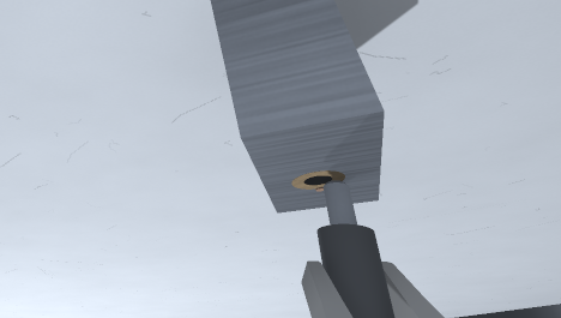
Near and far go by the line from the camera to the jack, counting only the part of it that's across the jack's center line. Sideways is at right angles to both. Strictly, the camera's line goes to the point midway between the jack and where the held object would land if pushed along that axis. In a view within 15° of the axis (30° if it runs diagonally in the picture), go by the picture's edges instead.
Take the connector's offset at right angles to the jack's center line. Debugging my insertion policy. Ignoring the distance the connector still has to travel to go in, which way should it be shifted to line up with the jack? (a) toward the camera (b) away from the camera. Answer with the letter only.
a
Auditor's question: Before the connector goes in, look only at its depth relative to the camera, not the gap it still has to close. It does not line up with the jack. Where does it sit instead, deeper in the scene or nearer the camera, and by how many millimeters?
Deeper in the scene, 3 mm
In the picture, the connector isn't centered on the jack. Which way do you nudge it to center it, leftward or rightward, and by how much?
Leftward, 3 mm
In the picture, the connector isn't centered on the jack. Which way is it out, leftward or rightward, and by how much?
Rightward, 3 mm
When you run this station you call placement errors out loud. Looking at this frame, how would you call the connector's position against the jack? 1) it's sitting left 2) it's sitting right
2
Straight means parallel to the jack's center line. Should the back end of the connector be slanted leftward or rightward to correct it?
It should be slanted rightward.
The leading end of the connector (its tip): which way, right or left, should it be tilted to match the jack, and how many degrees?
Left, 7°
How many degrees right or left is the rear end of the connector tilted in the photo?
7° left.
